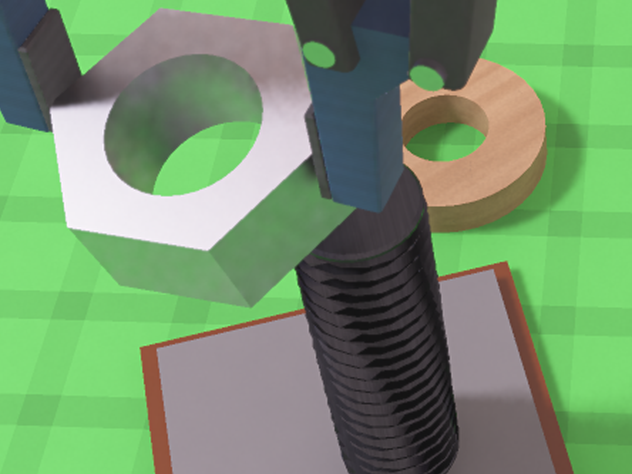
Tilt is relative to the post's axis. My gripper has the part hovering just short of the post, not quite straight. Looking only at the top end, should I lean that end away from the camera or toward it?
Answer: Away from the camera.
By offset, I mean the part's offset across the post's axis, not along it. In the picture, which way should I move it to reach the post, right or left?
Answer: right
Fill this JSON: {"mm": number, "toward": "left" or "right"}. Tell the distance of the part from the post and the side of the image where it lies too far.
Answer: {"mm": 18.9, "toward": "left"}
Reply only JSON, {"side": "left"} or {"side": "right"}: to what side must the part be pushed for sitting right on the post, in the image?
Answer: {"side": "right"}
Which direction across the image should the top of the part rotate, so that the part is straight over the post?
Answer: Right
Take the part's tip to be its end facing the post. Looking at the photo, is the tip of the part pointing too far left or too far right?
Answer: It's pointing too far right.
